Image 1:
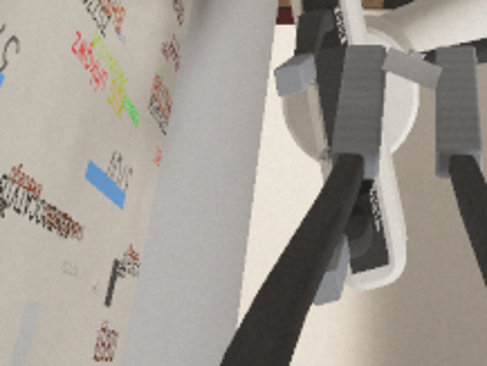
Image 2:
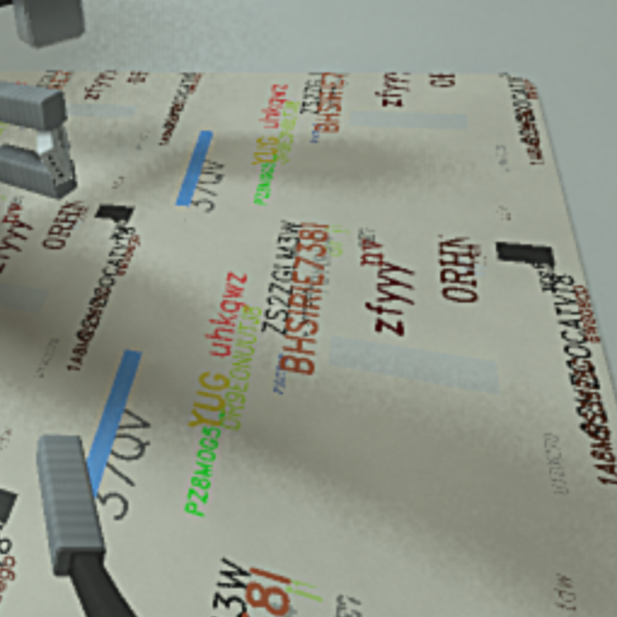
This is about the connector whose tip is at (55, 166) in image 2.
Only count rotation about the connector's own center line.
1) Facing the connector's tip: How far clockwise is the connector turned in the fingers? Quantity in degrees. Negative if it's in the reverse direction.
-20.8
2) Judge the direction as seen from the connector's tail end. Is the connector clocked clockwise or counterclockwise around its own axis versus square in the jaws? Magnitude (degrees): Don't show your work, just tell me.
Clockwise, 20.8 degrees
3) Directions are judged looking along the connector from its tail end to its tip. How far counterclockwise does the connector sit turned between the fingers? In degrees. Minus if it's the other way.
-20.8
